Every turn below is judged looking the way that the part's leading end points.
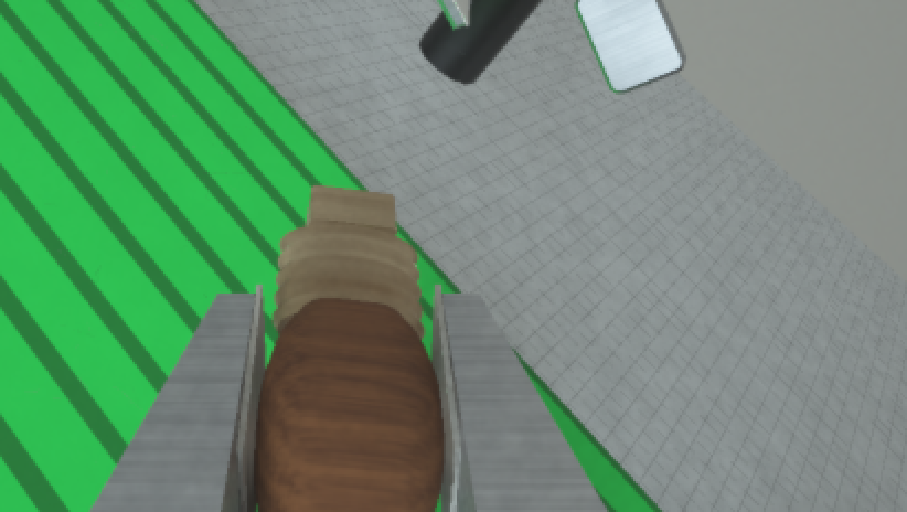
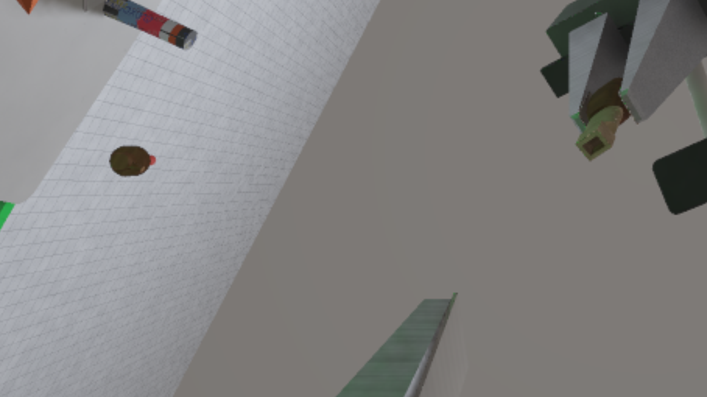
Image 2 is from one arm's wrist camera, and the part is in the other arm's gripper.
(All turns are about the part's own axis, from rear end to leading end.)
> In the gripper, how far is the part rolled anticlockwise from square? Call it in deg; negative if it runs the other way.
-8
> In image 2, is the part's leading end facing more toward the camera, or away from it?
toward
